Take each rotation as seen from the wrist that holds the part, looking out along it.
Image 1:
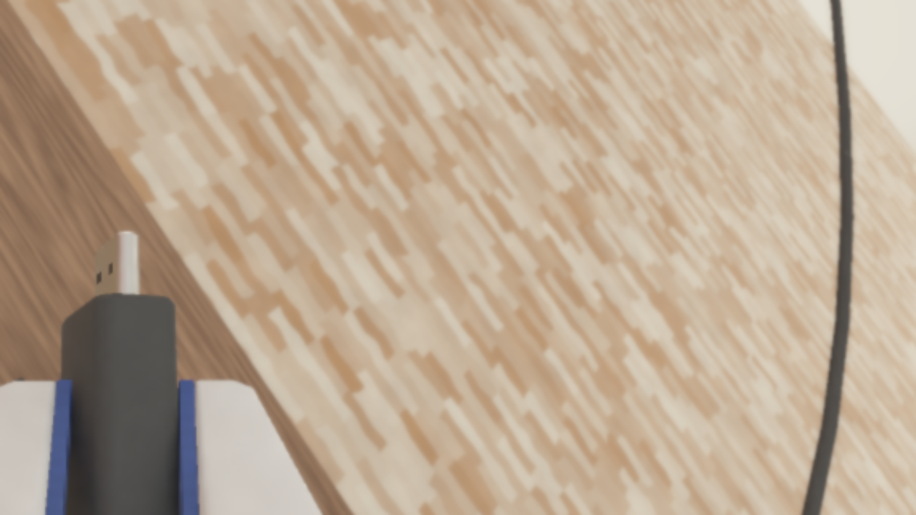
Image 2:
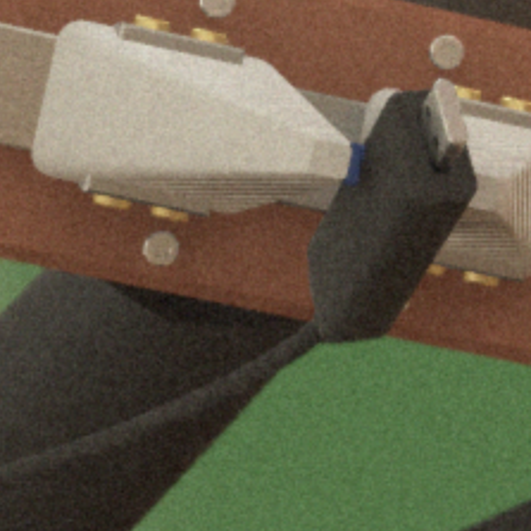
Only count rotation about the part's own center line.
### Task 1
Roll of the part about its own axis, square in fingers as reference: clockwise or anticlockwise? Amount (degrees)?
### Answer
clockwise, 19°
